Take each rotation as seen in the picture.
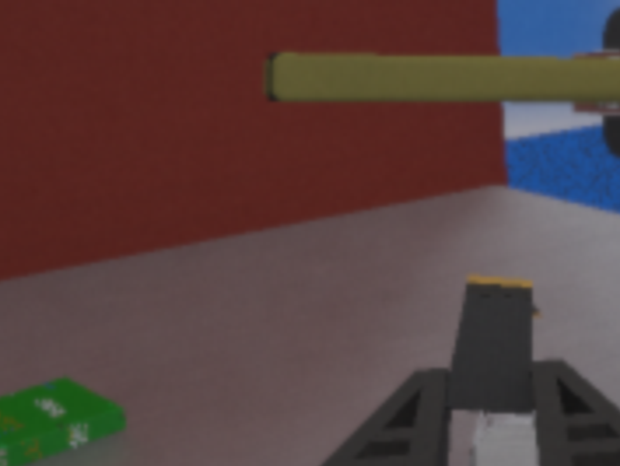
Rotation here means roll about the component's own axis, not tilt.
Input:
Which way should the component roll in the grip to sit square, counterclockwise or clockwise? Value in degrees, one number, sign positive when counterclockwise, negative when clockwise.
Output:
8
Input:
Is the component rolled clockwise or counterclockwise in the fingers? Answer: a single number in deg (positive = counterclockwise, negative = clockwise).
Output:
-8
